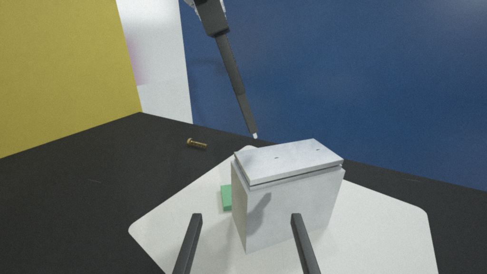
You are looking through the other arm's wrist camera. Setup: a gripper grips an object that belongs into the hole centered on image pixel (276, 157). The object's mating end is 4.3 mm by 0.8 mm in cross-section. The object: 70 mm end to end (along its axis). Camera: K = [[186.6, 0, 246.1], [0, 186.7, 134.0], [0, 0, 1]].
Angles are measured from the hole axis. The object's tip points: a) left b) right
b

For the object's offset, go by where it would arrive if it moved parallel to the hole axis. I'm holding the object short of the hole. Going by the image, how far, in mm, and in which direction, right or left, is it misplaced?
25.6 mm, left

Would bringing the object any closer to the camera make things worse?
No
